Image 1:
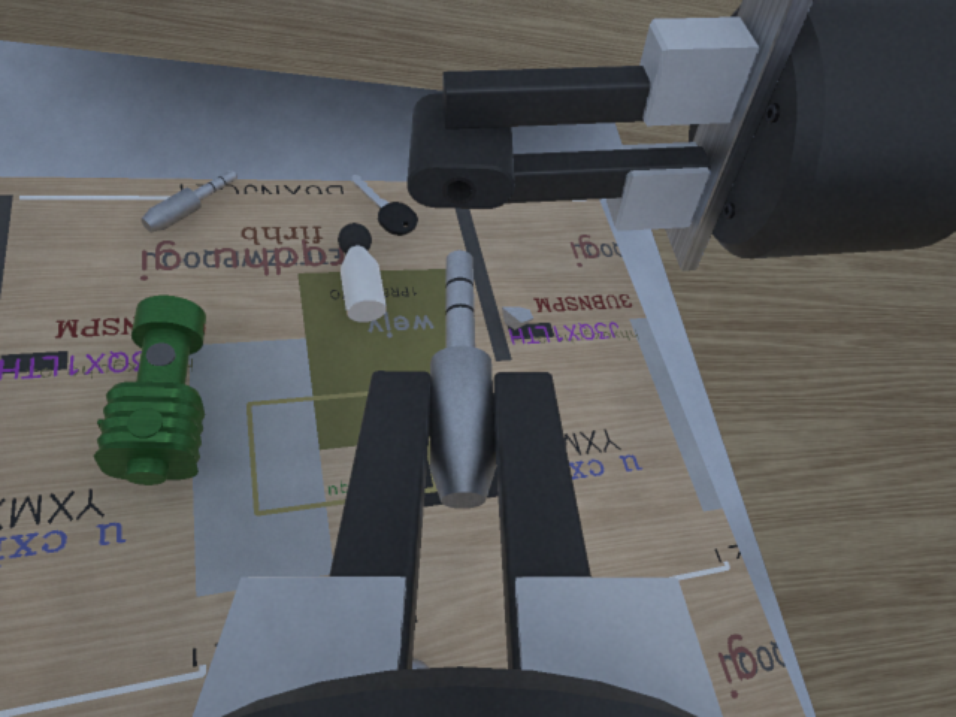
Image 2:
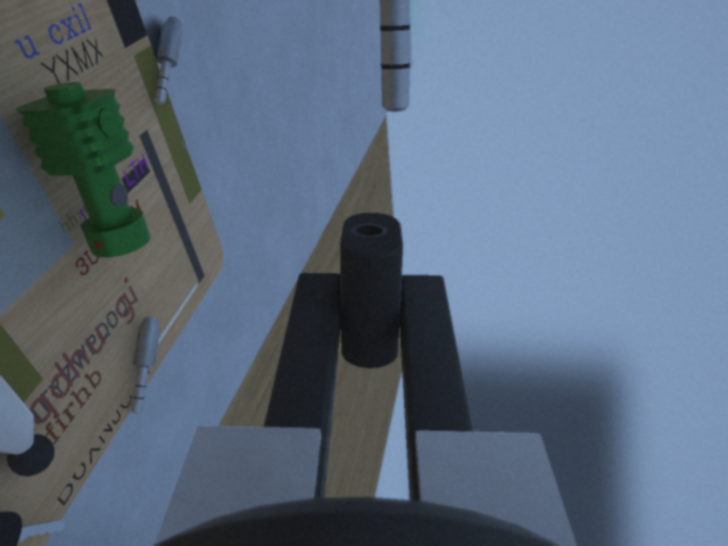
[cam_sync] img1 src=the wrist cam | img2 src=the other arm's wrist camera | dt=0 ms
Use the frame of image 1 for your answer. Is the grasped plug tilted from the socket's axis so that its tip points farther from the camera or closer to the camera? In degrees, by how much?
closer, 3°

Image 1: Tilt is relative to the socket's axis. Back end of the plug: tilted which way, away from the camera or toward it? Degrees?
Away from the camera, 3°

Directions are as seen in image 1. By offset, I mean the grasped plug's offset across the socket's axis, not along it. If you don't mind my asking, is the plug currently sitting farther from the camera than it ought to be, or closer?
closer

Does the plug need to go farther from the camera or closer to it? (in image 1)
Farther from the camera, by 5.5 mm.

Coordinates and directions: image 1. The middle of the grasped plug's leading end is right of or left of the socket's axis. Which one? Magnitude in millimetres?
right, 0.3 mm
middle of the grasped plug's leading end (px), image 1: [459, 256]
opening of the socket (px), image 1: [458, 190]
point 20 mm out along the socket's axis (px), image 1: [458, 244]
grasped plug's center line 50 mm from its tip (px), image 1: [462, 448]
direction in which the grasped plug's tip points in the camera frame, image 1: [-0.03, -0.84, 0.54]
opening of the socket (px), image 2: [369, 230]
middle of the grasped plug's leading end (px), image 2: [395, 109]
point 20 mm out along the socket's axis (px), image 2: [370, 151]
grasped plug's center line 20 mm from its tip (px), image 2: [394, 11]
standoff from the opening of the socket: 29.7 mm
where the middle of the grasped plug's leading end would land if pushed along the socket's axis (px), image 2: [391, 231]
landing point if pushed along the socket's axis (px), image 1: [460, 174]
